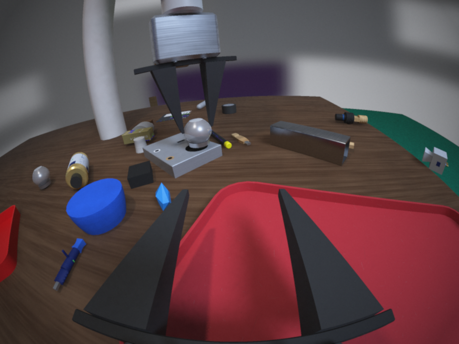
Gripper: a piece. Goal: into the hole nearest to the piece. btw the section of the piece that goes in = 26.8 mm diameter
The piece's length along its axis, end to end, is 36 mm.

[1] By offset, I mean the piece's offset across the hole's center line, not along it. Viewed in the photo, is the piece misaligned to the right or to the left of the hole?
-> Right

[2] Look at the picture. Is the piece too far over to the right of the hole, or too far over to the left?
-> right

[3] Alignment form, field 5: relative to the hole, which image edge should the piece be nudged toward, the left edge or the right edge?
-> Left edge
